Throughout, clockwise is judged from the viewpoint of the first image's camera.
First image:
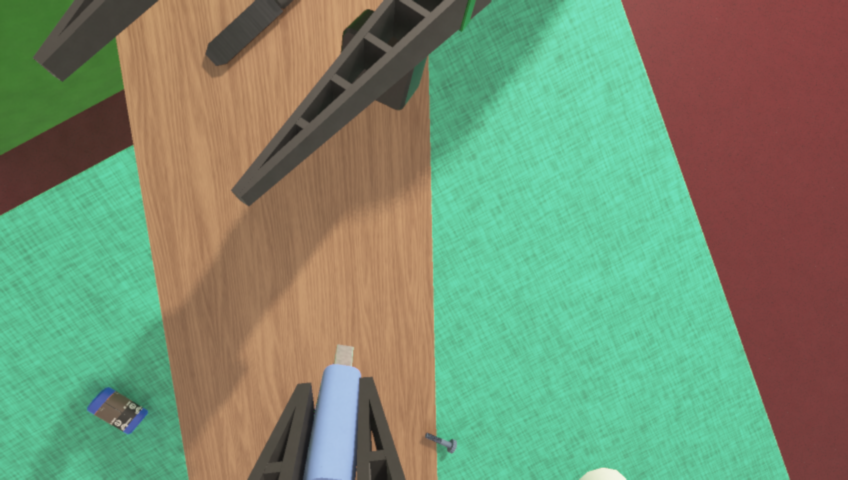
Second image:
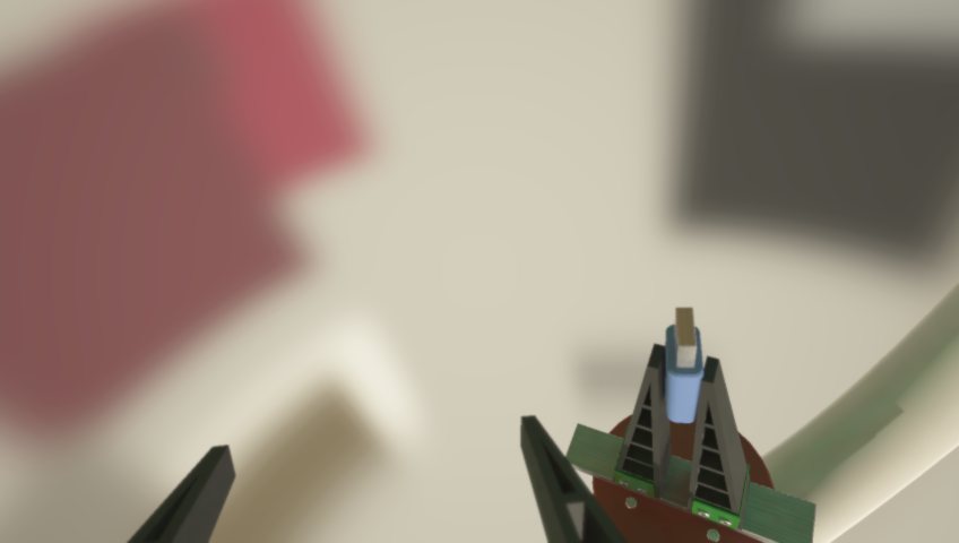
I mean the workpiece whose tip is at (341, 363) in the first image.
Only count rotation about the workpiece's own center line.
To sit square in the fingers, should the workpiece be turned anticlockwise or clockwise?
anticlockwise
